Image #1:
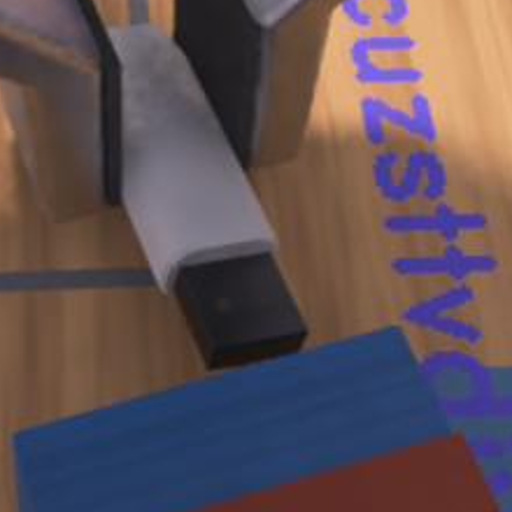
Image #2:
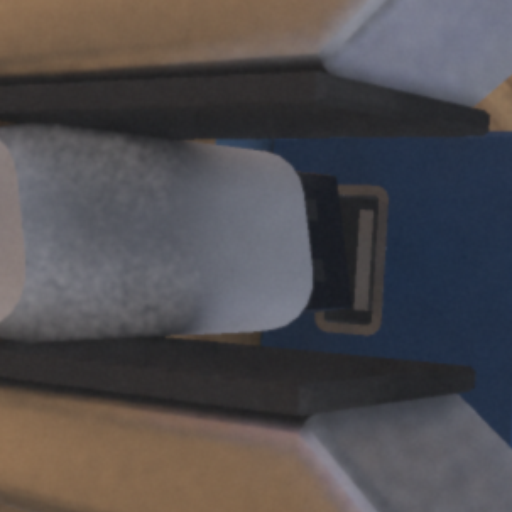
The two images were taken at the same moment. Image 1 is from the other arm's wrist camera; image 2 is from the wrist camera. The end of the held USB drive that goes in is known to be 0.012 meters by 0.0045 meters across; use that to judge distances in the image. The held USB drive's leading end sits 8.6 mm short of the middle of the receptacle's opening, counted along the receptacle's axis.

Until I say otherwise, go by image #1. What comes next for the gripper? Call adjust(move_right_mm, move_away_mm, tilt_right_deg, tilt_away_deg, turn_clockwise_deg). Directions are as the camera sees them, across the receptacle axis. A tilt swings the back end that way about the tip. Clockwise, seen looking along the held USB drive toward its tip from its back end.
adjust(-1.4, 0.7, 1, -2, 10)
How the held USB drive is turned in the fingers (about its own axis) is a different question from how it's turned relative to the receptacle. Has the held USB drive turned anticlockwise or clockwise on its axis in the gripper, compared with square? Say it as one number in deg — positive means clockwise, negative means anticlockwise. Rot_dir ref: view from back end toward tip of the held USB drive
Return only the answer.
-10
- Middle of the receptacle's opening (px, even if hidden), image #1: [276, 425]
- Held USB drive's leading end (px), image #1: [258, 352]
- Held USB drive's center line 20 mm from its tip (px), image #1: [197, 217]
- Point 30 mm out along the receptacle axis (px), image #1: [186, 211]
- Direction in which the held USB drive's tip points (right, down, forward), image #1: [0.30, 0.69, -0.66]
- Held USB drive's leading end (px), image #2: [322, 244]
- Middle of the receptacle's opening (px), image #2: [351, 259]
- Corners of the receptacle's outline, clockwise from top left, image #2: [331, 194], [379, 195], [371, 325], [323, 322]
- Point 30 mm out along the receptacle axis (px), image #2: [192, 249]
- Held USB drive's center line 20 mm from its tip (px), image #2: [205, 240]
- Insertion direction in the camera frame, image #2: [0.64, 0.01, 0.76]
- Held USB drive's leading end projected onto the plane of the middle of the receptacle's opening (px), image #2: [362, 247]
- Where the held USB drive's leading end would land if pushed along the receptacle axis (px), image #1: [286, 418]
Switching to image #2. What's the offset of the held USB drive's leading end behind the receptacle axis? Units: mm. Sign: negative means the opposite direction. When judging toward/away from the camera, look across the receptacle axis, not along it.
-1.0
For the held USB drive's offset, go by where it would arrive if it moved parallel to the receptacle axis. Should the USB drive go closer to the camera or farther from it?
Farther
